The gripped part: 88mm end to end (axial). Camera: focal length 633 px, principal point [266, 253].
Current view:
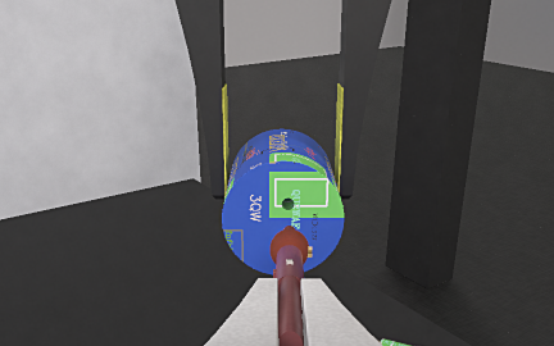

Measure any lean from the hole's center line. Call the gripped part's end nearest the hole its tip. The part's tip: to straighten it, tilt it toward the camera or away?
Toward, by 9°.

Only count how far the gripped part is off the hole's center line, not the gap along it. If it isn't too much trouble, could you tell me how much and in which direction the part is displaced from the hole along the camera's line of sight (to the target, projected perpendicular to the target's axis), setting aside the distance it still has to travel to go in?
2.6 mm away from the camera

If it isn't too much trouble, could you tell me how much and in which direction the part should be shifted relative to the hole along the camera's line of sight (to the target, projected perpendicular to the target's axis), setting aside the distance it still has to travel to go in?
2.6 mm toward the camera

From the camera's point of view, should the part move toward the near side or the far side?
Toward the near side.
